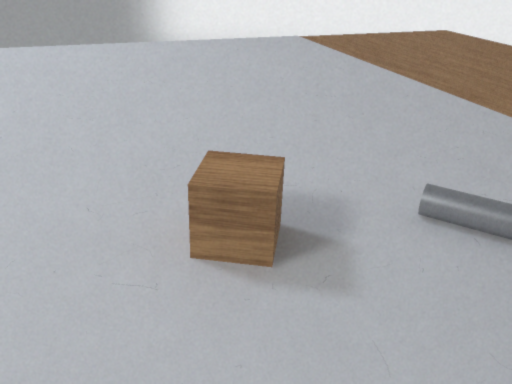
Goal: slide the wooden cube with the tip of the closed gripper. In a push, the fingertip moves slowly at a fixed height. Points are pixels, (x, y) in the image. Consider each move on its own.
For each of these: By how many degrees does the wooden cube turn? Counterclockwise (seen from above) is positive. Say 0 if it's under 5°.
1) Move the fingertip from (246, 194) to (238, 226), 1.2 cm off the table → 0
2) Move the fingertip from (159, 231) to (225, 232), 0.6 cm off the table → 0
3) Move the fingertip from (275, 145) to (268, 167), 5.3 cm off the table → -14
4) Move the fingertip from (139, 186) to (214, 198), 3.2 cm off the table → 0
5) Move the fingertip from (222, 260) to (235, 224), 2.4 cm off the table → 0
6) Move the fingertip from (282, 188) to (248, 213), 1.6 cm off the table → 0
